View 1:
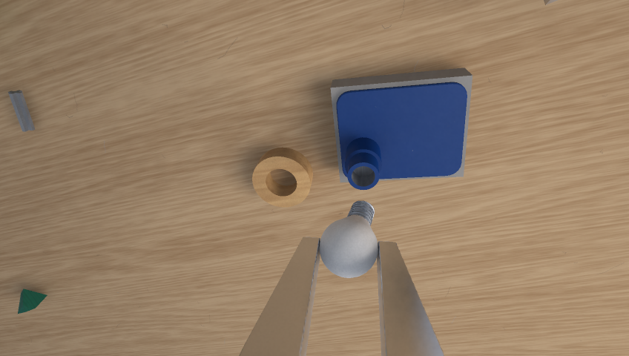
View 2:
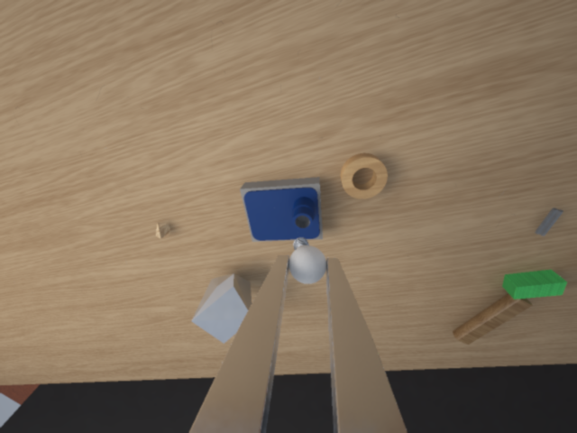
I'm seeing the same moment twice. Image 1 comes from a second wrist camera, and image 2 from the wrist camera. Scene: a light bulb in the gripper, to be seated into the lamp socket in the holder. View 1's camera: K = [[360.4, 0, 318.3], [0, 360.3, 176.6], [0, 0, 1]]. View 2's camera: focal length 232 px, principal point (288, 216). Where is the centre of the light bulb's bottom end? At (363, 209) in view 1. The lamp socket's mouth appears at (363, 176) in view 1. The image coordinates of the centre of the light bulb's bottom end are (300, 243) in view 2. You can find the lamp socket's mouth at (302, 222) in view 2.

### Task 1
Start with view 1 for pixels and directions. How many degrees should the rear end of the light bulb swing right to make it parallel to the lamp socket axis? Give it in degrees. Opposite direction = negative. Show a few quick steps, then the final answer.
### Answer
Leading end at (363, 209)
30 mm back along its center line: (346, 252)
If it were straight, that would be at (363, 250)
The difference has a component of 16.9 px left
At about 2.36 px/mm, that's 16.9 / 2.36 = 7.2 mm
Its rear end leans asin(7.2 / 30) = 14° that way, so its leading end points right
So: 14

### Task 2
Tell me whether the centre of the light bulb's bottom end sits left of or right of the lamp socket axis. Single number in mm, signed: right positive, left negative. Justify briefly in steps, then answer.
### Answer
Leading end at (363, 209), lamp socket at (363, 176)
Gap along the axis ≈ 32.7 mm
Pushed straight in, it lands at (363, 176)
Its miss has a component of 0.2 px left
Scale that way ≈ 1.76 px/mm
Offset = 0.2 / 1.76 = 0.1 mm
So: -0.1

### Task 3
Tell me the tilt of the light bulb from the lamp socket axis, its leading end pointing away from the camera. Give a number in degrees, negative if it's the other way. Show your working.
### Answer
Leading end at (363, 209)
30 mm back along its center line: (346, 252)
If it were straight, that would be at (363, 250)
The difference has a component of 3.9 px farther from the camera
At about 1.8 px/mm, that's 3.9 / 1.8 = 2.2 mm
Its rear end leans asin(2.2 / 30) = 4° that way, so its leading end points closer to the camera
So: -4

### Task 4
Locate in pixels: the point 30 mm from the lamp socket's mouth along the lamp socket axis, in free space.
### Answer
(363, 206)

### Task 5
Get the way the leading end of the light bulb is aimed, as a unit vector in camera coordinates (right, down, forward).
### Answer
[0.33, -0.55, 0.77]

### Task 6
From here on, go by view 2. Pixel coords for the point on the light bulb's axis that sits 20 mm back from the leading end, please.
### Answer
(305, 258)

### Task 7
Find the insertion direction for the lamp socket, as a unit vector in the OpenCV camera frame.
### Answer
[0.10, -0.50, 0.86]

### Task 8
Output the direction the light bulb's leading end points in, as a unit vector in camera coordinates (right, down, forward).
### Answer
[-0.13, -0.42, 0.90]

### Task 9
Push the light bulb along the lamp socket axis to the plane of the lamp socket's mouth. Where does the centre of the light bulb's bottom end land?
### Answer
(302, 222)
